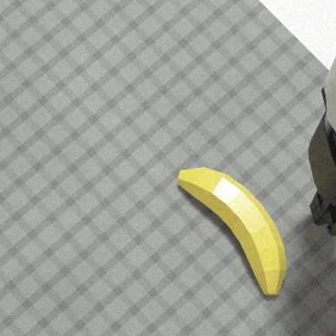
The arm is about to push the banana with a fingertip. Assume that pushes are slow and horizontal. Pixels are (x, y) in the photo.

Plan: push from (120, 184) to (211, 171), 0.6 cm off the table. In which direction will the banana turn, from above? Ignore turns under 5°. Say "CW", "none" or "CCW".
CW

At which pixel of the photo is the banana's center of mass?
(241, 220)

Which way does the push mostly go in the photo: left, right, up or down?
right
